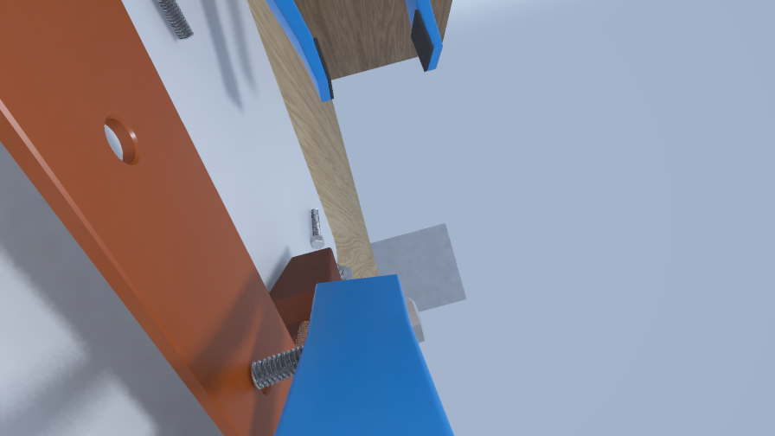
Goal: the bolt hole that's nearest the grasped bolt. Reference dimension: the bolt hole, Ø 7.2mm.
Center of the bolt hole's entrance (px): [264, 377]
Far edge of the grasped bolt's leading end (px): [259, 375]
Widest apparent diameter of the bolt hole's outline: 32 px
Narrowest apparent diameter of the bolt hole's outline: 11 px
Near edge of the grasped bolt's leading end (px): [251, 376]
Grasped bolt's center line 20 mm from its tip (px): [343, 344]
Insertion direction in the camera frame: [-0.97, 0.26, 0.00]
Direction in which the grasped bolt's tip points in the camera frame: [-0.94, 0.31, -0.12]
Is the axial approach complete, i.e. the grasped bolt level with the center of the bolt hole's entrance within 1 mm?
Yes
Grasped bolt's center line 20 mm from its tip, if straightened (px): [344, 352]
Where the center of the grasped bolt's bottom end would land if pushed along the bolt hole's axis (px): [253, 376]
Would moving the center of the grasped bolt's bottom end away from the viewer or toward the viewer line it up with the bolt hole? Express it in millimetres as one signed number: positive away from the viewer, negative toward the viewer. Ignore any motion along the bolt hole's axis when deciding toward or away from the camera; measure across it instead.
6.4
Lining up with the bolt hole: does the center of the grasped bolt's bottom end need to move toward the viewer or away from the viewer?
Away
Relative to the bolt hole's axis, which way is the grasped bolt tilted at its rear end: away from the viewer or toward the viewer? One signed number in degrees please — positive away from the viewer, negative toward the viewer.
5.9
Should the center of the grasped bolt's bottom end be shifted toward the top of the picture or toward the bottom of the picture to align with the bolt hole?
Down
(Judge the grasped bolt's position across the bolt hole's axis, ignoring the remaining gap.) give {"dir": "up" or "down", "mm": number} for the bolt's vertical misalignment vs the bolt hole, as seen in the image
{"dir": "up", "mm": 0.7}
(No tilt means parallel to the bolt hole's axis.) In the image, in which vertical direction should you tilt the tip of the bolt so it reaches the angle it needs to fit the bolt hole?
Up
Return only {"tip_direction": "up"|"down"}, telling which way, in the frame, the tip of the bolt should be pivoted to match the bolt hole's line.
{"tip_direction": "up"}
